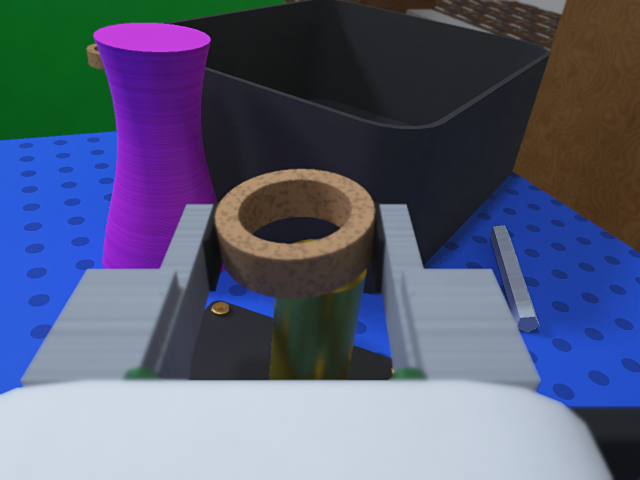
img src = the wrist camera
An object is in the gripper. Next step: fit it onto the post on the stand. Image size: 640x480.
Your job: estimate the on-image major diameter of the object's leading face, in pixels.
151
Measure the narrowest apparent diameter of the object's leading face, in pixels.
93
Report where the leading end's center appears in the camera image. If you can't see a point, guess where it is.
[297, 247]
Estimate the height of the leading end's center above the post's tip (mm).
4.3
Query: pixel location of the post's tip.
[322, 264]
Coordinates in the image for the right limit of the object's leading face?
[373, 248]
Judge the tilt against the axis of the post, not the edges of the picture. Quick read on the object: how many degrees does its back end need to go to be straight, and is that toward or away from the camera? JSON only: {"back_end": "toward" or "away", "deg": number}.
{"back_end": "away", "deg": 4}
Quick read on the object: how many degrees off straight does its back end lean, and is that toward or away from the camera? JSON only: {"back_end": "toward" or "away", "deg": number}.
{"back_end": "toward", "deg": 4}
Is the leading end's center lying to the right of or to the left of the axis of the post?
left
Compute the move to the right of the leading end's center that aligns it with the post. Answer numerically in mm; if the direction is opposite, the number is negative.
6.4
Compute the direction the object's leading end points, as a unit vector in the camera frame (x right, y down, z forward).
[0.03, 0.79, 0.61]
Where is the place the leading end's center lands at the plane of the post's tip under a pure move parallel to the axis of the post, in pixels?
[296, 261]
